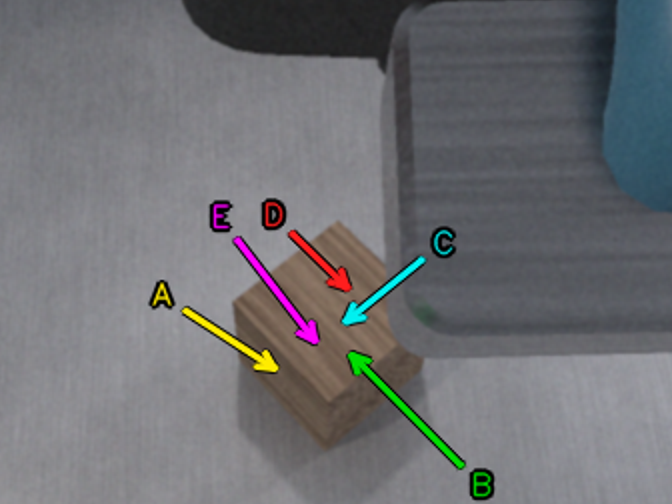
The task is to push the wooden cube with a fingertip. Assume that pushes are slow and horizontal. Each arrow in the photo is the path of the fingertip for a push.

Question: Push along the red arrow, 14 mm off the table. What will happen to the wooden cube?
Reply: It slides, and turns clockwise by about 25° (seen from above).
